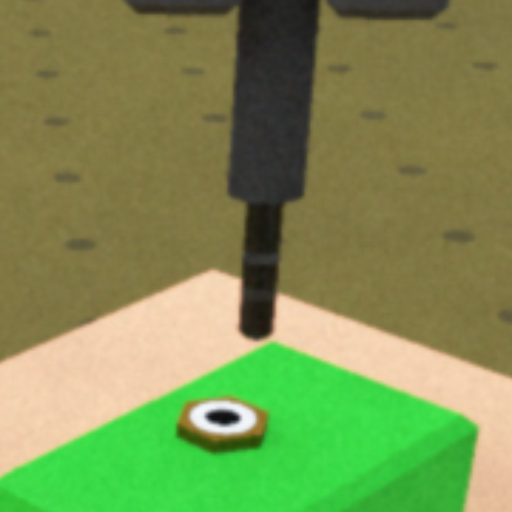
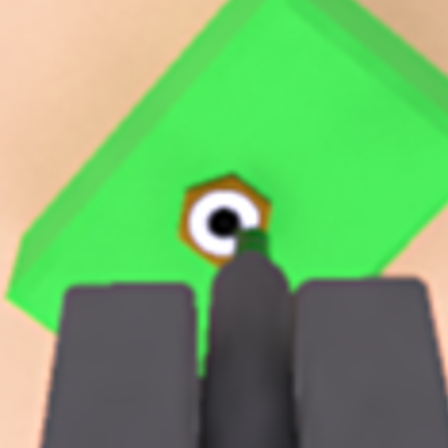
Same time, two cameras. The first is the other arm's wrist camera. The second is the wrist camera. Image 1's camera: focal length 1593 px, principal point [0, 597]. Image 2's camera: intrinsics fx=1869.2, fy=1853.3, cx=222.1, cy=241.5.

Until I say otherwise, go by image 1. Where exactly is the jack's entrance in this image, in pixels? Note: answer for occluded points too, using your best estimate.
[223, 417]

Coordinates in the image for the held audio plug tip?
[255, 336]

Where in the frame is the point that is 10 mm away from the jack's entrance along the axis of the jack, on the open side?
[230, 325]

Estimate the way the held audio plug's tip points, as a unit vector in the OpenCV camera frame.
[0.01, 0.87, 0.50]

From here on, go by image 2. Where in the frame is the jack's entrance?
[224, 223]

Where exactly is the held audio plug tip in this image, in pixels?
[251, 240]

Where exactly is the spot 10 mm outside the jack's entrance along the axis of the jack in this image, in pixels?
[223, 265]

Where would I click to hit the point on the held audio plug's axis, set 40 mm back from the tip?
[247, 419]

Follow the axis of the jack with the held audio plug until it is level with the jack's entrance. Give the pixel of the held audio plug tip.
[251, 207]

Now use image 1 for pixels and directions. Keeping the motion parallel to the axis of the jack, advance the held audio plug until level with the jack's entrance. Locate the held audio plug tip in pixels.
[248, 410]

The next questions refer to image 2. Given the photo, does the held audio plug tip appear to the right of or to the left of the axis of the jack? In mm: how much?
right, 2.6 mm

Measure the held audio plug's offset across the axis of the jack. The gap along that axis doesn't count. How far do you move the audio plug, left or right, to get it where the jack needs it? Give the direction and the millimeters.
2.6 mm left

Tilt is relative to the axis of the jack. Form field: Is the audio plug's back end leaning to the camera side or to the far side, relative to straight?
The back end leans 4.8° to the camera side.

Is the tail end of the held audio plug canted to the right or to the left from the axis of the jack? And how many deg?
left, 0.7 degrees

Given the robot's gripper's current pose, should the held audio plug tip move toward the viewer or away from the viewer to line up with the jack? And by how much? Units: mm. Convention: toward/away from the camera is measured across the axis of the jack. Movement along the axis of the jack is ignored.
away, 1.7 mm

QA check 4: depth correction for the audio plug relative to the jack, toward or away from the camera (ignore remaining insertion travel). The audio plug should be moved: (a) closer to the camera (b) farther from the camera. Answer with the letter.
b
